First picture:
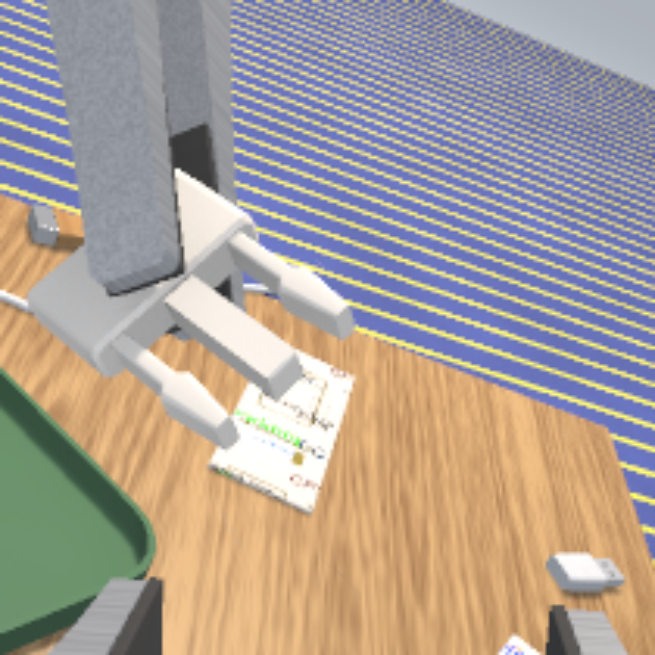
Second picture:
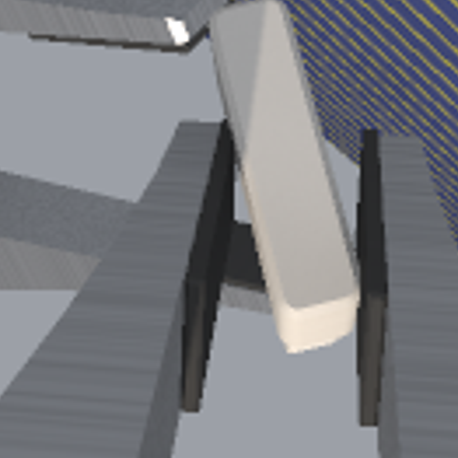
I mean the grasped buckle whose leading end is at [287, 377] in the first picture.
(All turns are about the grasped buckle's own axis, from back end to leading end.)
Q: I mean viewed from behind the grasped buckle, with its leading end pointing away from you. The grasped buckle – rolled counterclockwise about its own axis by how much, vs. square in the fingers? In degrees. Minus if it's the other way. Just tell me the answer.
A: 18
